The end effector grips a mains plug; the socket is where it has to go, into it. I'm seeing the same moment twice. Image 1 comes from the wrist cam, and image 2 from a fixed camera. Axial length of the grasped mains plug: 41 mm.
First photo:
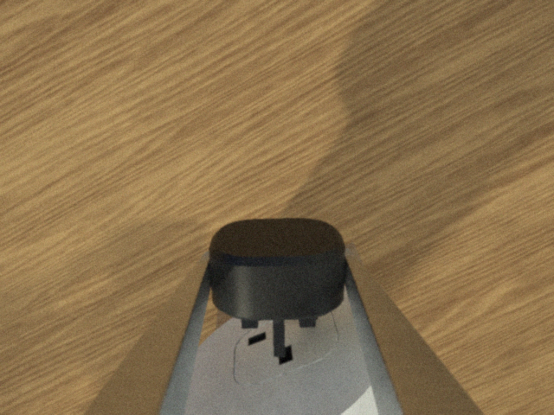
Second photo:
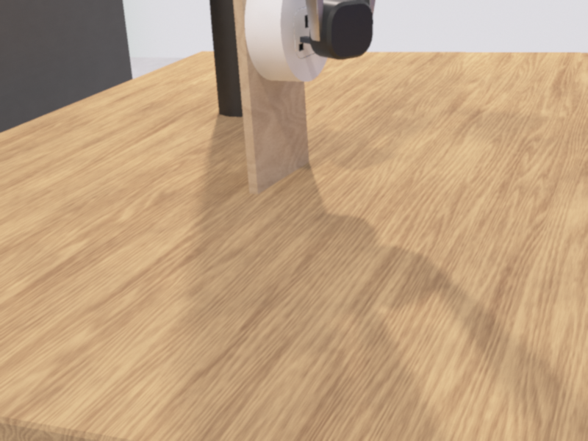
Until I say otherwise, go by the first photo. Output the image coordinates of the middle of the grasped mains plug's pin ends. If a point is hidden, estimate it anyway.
(278, 339)

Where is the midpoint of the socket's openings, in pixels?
(283, 342)

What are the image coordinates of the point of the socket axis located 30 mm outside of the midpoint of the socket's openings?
(252, 278)

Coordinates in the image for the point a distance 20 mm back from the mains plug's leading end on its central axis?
(277, 290)

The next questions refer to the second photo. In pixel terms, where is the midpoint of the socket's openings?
(307, 31)

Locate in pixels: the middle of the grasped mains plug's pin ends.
(313, 24)

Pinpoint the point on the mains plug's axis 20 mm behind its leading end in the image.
(332, 27)

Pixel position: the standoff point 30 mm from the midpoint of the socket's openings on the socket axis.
(343, 32)

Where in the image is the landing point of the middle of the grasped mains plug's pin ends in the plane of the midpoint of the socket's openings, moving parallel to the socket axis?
(306, 24)

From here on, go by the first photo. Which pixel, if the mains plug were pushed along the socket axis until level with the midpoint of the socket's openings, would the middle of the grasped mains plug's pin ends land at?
(284, 351)

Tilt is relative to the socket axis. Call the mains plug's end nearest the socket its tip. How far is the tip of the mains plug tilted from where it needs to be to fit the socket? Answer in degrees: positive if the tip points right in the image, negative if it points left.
-21°

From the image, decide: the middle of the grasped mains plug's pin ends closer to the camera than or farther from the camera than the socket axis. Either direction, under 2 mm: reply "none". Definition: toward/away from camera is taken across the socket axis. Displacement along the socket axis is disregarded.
closer

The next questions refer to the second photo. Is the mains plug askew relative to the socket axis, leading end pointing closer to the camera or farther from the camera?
farther

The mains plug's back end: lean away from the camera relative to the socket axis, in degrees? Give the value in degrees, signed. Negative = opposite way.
-21

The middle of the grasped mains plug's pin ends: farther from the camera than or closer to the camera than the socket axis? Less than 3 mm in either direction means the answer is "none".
none
